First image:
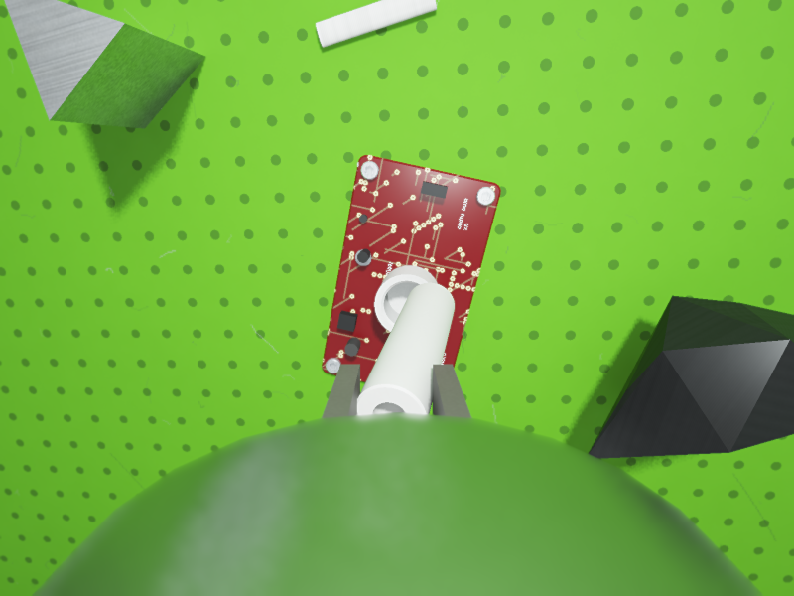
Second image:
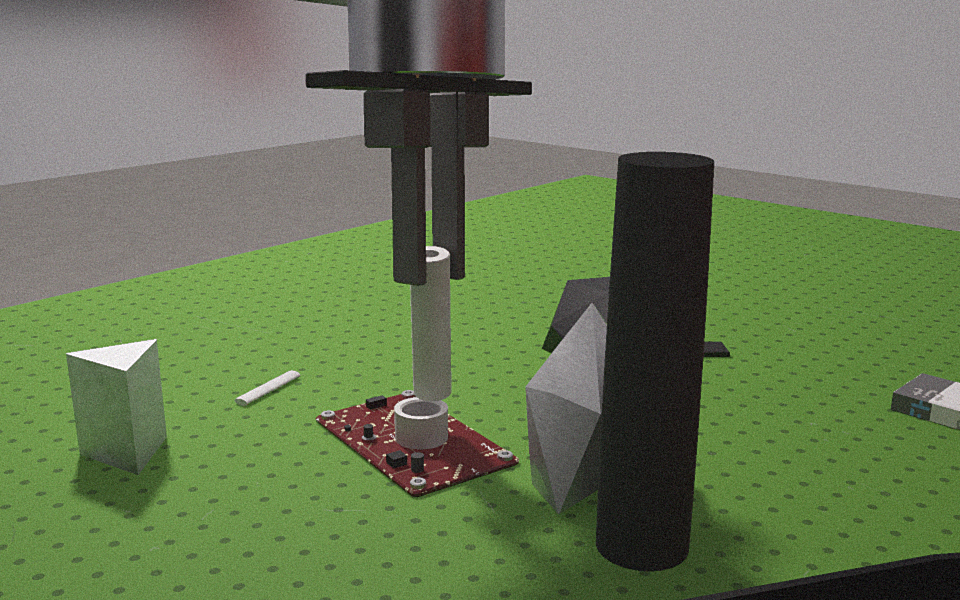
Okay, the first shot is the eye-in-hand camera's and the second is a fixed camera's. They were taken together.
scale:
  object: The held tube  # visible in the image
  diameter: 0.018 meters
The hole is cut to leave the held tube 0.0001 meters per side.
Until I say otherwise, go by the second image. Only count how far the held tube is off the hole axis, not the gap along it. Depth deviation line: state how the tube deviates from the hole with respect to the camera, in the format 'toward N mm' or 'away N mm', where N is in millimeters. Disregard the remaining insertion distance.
away 7.8 mm
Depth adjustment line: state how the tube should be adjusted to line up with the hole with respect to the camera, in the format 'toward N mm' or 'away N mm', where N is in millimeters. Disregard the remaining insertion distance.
toward 7.8 mm
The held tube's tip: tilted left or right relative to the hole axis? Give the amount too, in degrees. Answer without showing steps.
0°
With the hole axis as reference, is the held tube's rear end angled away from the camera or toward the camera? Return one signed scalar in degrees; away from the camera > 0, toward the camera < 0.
-8
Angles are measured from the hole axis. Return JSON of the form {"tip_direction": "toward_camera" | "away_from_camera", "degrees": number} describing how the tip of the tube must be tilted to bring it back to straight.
{"tip_direction": "toward_camera", "degrees": 8}
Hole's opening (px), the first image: (406, 305)
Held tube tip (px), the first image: (430, 305)
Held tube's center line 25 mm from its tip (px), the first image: (419, 334)
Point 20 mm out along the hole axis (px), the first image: (402, 323)
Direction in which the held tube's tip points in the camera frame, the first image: [0.20, -0.36, 0.91]
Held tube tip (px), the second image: (432, 391)
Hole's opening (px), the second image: (421, 407)
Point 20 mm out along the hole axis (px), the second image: (420, 367)
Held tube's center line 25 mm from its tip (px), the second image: (431, 344)
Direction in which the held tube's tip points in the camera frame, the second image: [-0.01, 0.90, 0.44]
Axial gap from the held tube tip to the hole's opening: 0.0047 m
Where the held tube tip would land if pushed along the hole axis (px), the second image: (432, 400)
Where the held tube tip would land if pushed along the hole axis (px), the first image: (430, 301)
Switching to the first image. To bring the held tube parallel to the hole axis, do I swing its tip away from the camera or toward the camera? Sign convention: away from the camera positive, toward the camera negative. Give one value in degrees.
+6
